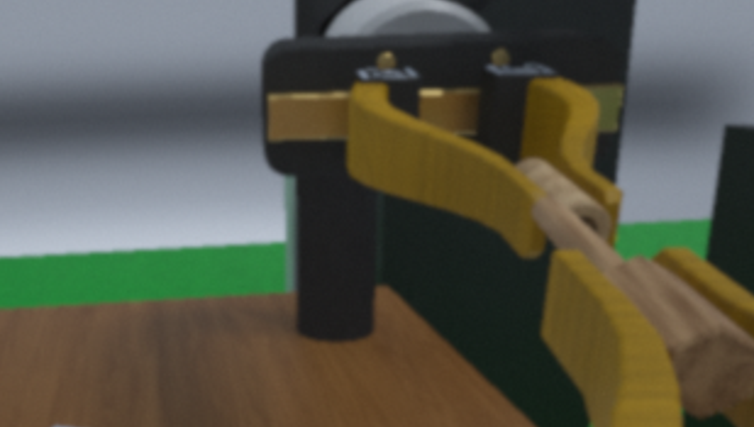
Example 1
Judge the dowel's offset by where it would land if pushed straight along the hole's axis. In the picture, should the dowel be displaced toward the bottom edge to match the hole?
Yes
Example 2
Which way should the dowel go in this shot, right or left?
It should go right.
